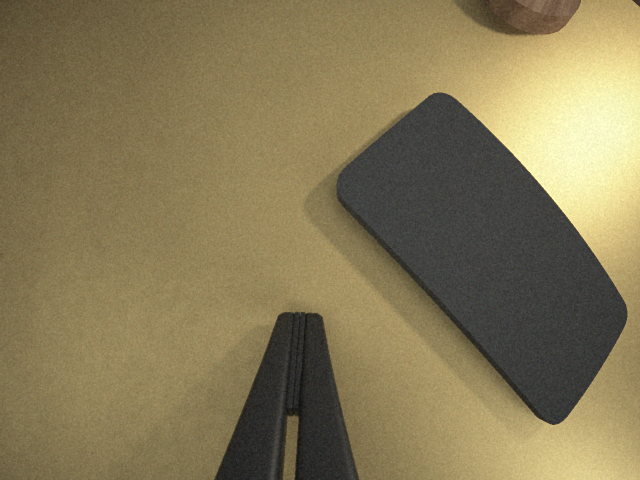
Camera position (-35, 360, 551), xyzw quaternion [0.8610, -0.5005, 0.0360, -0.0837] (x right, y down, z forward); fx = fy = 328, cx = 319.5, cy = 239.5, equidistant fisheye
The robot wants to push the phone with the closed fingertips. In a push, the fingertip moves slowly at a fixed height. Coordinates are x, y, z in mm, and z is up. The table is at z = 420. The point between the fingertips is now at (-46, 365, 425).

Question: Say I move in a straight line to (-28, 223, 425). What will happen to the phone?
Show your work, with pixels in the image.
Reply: The push goes from (300, 317) to (576, 408).
In the image, it goes mostly right.
The center of mass is at (511, 260).
The push's line passes below the center of mass.
Pushing right, below the center of mass, turns it counterclockwise.
Answer: It slides, and turns counterclockwise by about 10° (seen from above).

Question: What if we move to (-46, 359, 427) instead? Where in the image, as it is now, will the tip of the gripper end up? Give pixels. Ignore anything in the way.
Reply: (316, 326)
